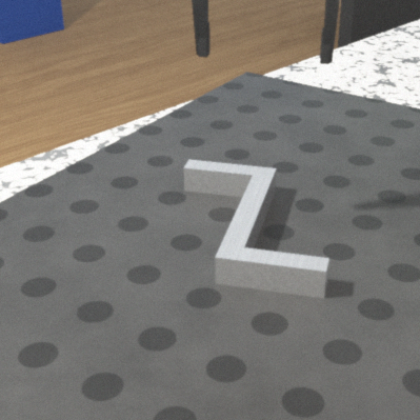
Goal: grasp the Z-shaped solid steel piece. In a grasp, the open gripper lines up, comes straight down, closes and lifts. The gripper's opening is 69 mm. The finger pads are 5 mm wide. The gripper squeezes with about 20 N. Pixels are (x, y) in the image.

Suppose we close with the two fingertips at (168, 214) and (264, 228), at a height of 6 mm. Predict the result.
It's held firmly, and lifts cleanly.
